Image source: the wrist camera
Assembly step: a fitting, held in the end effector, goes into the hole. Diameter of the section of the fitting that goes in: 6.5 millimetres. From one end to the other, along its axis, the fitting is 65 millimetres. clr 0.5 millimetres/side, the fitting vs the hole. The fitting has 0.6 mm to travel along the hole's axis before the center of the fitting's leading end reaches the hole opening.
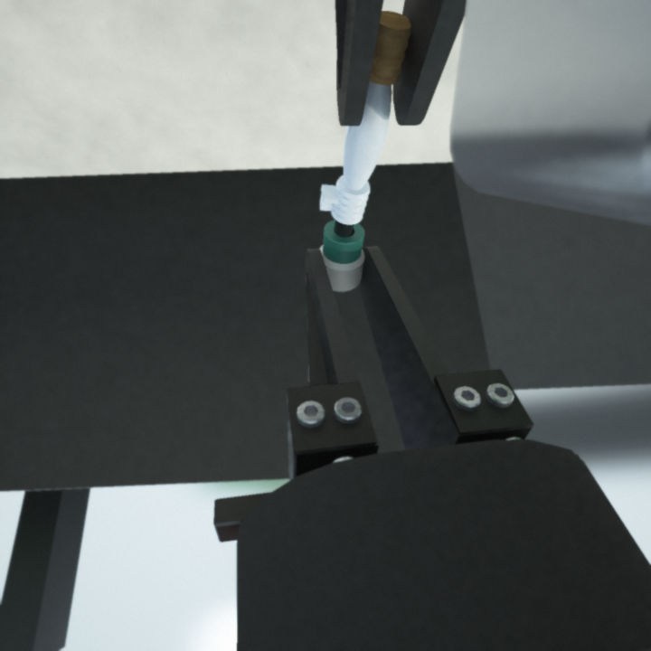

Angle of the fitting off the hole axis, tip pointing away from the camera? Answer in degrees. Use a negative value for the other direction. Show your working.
If it were straight, the fitting would be seen about 52° from end-on
It's seen about 46° from end-on
Its back end leans 52 - 46 = 6° towards the camera, so its tip points away from the camera
Final answer: 6

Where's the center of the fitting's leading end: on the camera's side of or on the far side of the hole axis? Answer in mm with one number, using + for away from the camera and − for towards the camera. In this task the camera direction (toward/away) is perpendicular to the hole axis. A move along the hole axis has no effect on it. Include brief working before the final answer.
Tip at [342, 230], hole at [344, 230]
Gap along the axis ≈ 0.6 mm
Pushed straight in, it lands at [342, 232]
Its miss has a component of 1.9 px towards the camera
Scale that way ≈ 1.79 px/mm
Offset = 1.9 / 1.79 = 1.1 mm
Final answer: -1.1

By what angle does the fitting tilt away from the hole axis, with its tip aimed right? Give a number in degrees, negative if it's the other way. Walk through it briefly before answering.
Tip at [342, 230]
50 mm back along its center line: [376, 88]
If it were straight, that would be at [359, 75]
The difference has a component of 18.7 px right
At about 3.91 px/mm, that's 18.7 / 3.91 = 4.8 mm
Its back end leans asin(4.8 / 50) = 6° that way, so its tip points left
Final answer: -6

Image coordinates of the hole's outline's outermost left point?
[333, 229]

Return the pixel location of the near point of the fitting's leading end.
[341, 237]

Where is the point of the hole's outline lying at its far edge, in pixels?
[345, 224]

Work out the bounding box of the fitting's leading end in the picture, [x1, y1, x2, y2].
[333, 224, 351, 237]

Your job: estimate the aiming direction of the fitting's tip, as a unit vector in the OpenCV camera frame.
[-0.15, 0.52, 0.84]

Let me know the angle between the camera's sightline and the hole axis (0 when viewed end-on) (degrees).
52°
